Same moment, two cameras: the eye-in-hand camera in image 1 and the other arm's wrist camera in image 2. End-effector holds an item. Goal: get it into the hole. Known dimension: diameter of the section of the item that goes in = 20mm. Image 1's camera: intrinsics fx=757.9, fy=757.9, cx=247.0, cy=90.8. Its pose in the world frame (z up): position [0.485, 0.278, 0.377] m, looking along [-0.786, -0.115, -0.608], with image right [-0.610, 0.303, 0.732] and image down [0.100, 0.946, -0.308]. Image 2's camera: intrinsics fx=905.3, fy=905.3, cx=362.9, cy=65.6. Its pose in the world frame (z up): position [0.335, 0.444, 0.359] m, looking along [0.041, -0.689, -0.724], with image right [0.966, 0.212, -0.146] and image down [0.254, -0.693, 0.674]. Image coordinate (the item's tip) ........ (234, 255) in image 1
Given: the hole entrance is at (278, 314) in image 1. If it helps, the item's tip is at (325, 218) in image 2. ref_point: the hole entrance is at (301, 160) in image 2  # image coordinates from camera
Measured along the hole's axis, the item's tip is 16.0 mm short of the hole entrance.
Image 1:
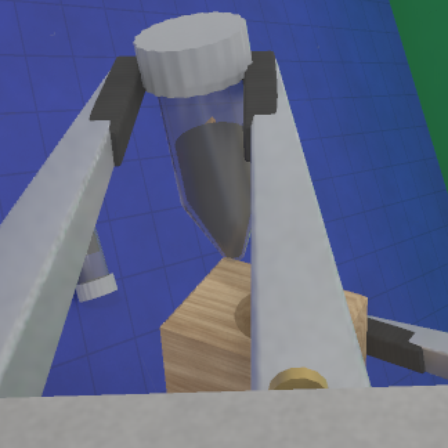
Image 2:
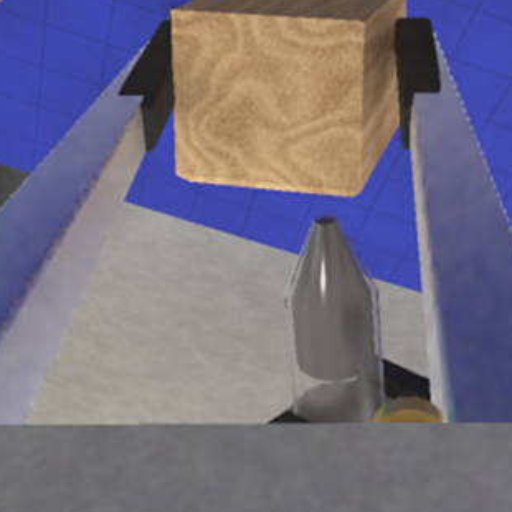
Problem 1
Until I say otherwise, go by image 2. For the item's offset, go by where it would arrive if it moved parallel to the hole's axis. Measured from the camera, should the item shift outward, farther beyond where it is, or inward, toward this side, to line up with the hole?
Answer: Inward

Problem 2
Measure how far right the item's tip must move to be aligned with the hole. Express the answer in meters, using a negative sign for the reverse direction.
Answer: -0.0048

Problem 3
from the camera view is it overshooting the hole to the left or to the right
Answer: to the right

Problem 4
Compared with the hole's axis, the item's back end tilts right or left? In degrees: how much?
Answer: 5 degrees right

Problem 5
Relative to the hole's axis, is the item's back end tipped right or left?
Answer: right

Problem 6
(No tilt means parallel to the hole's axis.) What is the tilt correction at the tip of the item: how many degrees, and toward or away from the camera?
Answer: 5° away from the camera

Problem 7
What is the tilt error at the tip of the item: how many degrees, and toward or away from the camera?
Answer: 5° toward the camera
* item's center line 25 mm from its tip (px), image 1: (216, 168)
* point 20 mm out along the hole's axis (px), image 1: (276, 247)
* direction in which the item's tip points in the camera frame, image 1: [0.16, 0.91, 0.38]
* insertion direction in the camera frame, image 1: [0.04, 0.92, 0.39]
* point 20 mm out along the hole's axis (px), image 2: (300, 257)
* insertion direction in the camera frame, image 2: [0.02, -0.97, -0.23]
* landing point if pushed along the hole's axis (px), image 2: (326, 144)
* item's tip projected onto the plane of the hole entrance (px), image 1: (237, 308)

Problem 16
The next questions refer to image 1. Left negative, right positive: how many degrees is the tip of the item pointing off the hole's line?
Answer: 7°

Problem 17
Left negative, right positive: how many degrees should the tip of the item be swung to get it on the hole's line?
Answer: -7°
